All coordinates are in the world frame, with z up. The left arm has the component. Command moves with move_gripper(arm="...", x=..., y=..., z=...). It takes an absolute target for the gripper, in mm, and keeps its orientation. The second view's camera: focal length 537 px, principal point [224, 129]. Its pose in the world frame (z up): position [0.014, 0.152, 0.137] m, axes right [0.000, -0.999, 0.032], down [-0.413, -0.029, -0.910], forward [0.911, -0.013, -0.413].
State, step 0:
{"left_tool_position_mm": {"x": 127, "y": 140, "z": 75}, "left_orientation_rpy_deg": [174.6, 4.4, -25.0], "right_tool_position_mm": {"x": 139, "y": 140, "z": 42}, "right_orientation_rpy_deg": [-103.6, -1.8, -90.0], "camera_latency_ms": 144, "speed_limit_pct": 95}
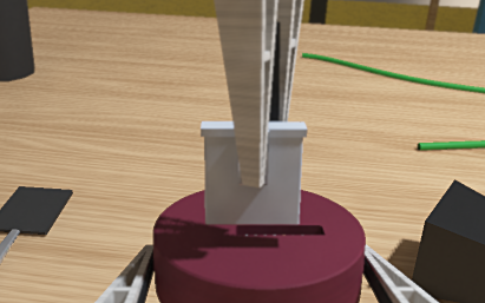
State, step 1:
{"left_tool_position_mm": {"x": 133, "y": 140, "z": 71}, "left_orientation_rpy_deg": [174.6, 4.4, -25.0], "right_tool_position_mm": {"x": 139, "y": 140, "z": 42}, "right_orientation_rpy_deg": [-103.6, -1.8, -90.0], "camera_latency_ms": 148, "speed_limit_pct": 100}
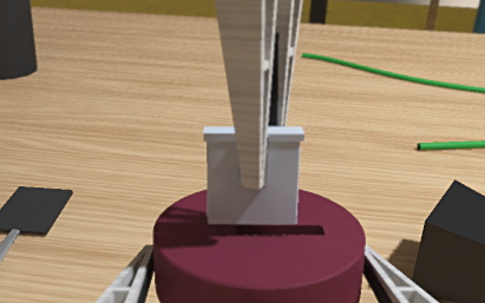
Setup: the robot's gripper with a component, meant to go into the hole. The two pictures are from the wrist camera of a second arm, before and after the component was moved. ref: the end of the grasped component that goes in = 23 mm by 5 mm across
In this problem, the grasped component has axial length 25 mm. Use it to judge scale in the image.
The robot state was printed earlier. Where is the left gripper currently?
{"x": 133, "y": 140, "z": 71}

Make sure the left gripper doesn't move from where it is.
move_gripper(arm="left", x=133, y=140, z=71)

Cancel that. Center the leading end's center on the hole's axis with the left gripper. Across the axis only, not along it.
move_gripper(arm="left", x=134, y=132, z=71)

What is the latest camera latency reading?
148 ms
